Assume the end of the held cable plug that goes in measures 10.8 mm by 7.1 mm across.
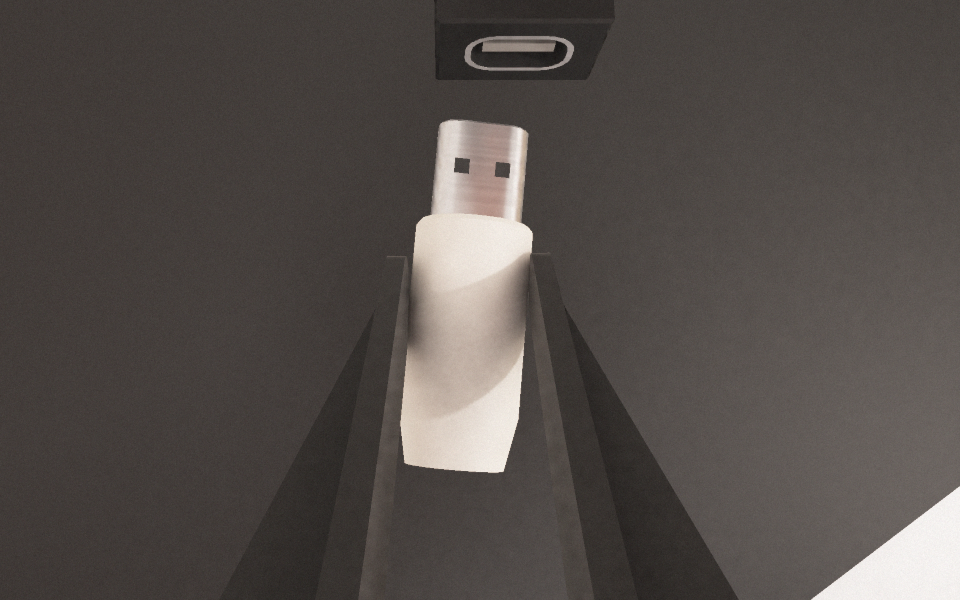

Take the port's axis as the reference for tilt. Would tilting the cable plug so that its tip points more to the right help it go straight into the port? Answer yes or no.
no
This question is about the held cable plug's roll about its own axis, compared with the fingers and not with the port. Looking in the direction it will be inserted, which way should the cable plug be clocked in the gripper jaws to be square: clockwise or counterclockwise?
Counterclockwise
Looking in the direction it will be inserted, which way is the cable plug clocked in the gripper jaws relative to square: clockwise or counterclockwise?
Clockwise
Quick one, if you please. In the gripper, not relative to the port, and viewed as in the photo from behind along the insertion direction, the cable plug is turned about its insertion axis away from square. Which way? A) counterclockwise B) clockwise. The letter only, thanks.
B
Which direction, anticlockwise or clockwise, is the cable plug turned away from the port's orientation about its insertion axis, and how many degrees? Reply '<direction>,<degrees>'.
clockwise,2
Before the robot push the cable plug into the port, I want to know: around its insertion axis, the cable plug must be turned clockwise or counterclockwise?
Counterclockwise
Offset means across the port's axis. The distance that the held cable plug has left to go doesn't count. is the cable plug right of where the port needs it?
no
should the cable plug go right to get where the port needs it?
yes
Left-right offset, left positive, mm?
4.5 mm
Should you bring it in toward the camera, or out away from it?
In toward the camera
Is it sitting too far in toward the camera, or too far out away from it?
Too far out away from it
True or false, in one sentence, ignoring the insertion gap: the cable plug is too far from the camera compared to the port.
True, it is too far from the camera.
